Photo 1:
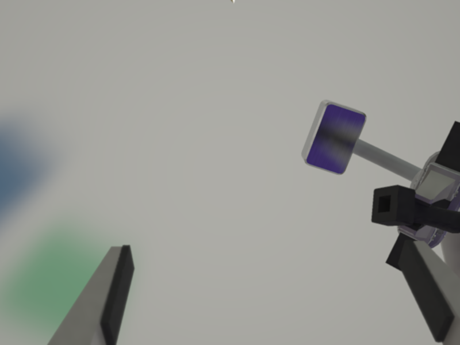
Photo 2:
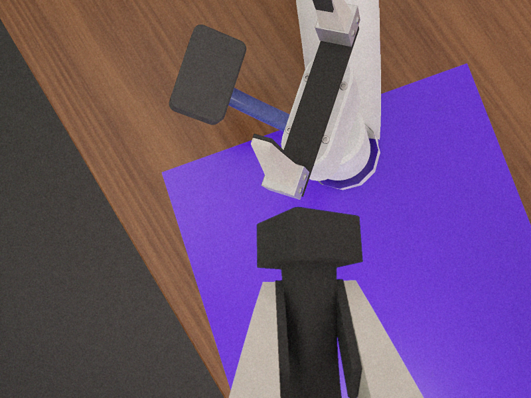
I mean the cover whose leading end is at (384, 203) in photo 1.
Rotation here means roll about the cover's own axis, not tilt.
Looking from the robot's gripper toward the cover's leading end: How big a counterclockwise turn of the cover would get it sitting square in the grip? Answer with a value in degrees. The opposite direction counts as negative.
30
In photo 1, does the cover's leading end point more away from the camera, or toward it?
Toward
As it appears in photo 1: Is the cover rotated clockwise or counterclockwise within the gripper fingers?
Counterclockwise
